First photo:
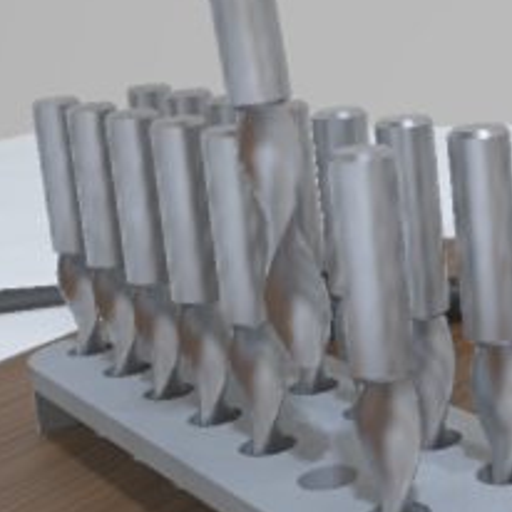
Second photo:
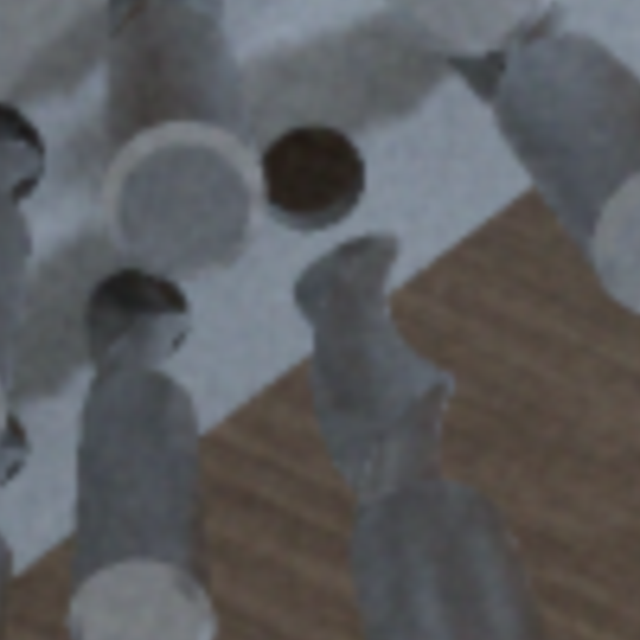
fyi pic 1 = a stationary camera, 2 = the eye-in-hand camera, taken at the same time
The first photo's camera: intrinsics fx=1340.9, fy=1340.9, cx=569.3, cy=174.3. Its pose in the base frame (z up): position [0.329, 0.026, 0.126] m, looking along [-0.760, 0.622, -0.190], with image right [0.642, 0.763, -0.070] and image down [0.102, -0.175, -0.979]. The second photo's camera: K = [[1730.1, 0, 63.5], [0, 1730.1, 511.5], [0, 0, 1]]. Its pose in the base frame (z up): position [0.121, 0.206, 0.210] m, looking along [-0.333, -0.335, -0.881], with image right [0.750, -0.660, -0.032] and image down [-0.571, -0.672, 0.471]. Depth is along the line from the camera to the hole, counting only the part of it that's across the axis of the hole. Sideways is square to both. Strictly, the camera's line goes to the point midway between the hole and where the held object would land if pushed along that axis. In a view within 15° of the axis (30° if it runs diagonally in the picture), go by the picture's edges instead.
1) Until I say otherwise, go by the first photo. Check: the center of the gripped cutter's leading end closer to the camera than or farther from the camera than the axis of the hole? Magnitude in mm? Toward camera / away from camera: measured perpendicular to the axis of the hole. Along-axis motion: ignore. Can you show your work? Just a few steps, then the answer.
The first photo: leading end at [306, 359], hole at [328, 477]
The second photo: leading end at [346, 269], hole at [310, 179]
Let g be the gap along the axis, d the offset away from the first photo's camera, and s the offset to the right in the first photo
s ≈ -1.6 mm
In the first photo it looks 23.2 mm out along the axis: 0.92 g + 0.38 d = 23.2
In the second photo it looks 0.8 mm across the axis (right is positive): -0.99 d + 0.11 s = 0.8
Solving: g = 25.6 mm, d = -1.0 mm
Answer: closer, 1.0 mm

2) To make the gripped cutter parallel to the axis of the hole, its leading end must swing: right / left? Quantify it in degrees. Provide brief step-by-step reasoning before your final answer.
Leading end at [306, 359]
50 mm back along its center line: [262, 111]
If it were straight, that would be at [278, 109]
The difference has a component of 16.2 px left
At about 5.38 px/mm, that's 16.2 / 5.38 = 3.0 mm
Its tail end leans asin(3.0 / 50) = 3° that way, so its leading end points right
Answer: left, 3 degrees
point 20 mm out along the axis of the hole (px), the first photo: [317, 383]
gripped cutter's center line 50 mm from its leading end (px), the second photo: [423, 533]
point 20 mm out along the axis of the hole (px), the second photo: [328, 238]
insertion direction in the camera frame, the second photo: [0.03, -0.47, 0.88]
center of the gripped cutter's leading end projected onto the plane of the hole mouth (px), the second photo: [321, 191]
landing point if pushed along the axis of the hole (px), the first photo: [320, 480]
